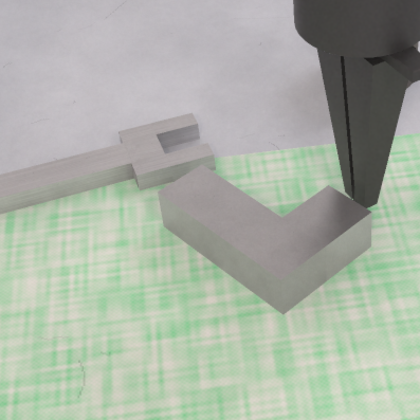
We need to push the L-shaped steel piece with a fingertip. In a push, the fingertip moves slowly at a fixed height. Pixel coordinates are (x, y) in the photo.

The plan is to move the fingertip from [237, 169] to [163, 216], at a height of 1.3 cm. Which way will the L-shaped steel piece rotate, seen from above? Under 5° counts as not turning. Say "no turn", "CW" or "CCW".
CCW
